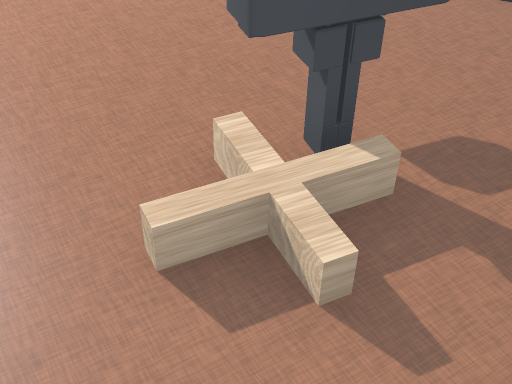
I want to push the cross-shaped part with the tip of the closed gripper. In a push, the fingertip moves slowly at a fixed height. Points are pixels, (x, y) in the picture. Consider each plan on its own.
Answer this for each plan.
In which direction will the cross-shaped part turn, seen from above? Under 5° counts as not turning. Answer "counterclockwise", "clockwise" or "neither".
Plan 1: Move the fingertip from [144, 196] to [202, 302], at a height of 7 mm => counterclockwise
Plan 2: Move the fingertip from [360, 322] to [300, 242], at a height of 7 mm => neither
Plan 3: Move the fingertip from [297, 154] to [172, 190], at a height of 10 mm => counterclockwise
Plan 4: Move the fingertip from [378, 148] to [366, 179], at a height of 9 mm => clockwise
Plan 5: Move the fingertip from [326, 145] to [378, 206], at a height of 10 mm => clockwise
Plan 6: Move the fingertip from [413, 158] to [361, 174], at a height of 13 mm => neither
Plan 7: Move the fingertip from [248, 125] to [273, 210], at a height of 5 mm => counterclockwise
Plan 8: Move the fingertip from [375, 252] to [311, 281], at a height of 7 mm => clockwise
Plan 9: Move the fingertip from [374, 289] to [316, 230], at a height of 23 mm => neither
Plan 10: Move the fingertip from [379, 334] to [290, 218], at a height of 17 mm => neither
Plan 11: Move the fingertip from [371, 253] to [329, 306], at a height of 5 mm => clockwise
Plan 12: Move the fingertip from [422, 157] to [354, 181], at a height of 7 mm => neither
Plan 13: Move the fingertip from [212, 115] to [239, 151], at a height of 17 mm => neither
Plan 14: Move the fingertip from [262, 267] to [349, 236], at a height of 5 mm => counterclockwise
